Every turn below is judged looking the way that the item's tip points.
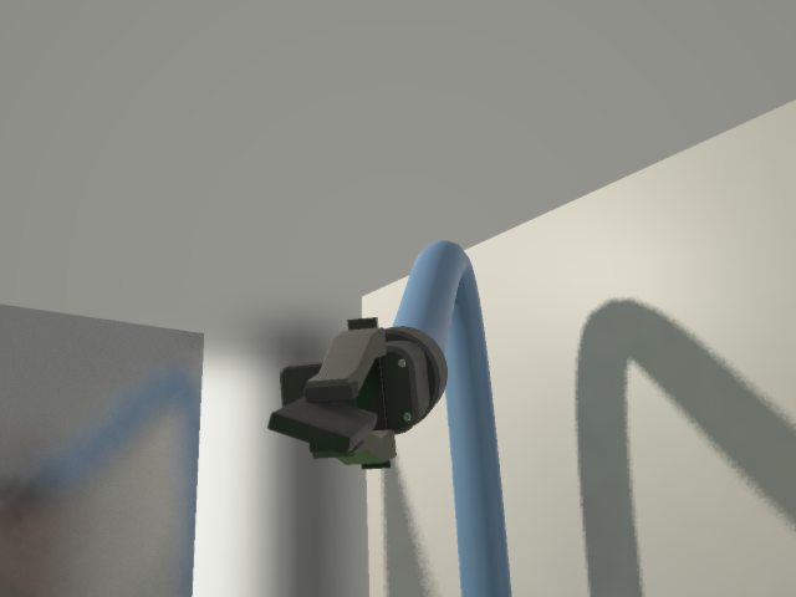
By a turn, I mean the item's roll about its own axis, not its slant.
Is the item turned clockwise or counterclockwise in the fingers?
counterclockwise

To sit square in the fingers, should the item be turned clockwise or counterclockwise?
clockwise
